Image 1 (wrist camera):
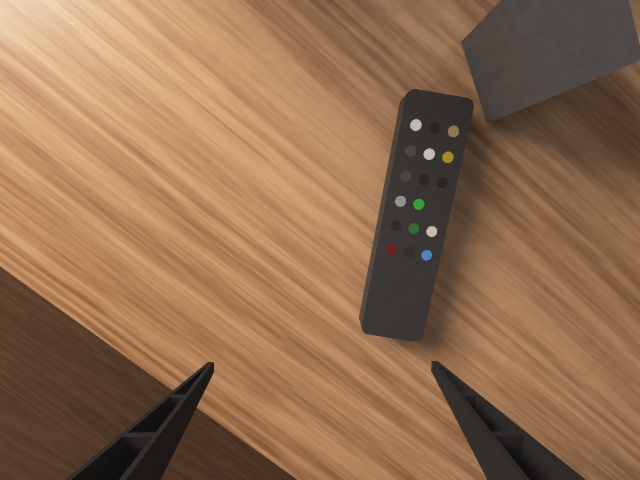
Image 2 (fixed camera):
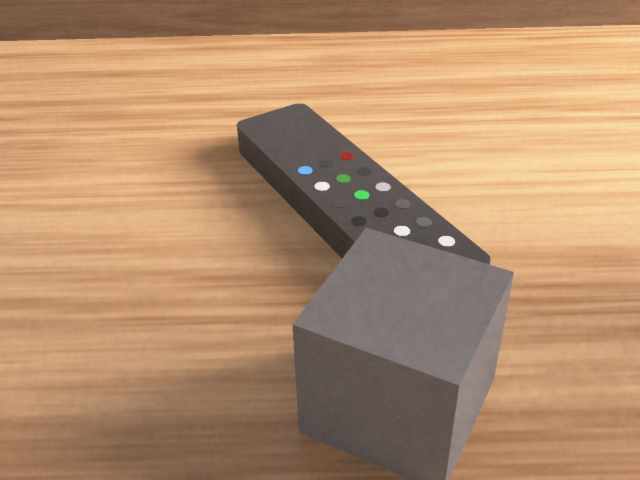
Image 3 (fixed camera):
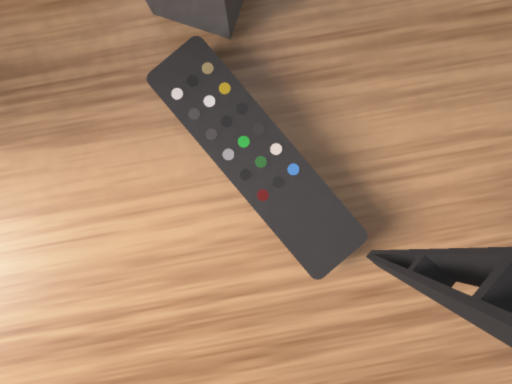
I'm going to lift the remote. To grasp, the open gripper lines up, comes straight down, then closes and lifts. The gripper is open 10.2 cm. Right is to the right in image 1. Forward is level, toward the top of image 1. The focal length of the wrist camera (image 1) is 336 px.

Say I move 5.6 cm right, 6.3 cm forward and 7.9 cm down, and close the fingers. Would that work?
Yes.
